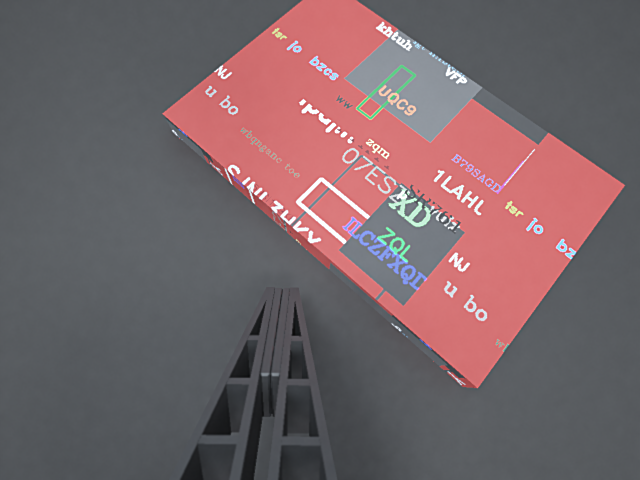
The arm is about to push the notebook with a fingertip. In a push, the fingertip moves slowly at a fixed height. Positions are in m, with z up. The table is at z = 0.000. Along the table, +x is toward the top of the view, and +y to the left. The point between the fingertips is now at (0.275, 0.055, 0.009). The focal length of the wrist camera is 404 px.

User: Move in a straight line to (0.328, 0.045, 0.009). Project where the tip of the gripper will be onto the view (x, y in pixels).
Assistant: (313, 165)

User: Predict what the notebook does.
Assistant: It slides, and turns clockwise by about 15° (seen from above).
